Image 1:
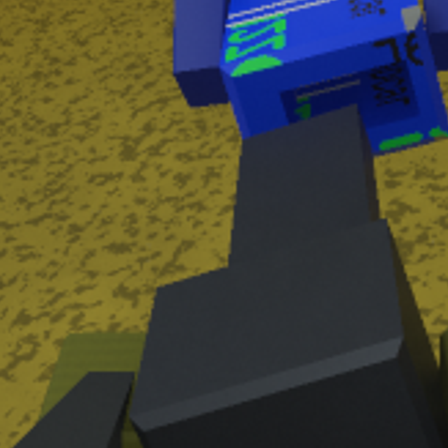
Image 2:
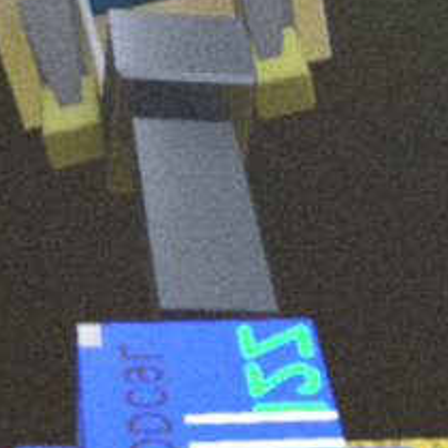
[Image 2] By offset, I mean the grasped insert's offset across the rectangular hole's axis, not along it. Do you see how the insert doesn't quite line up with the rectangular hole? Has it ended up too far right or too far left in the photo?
It's ended up too far right.
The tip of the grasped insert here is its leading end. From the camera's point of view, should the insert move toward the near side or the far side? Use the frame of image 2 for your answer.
Toward the near side.
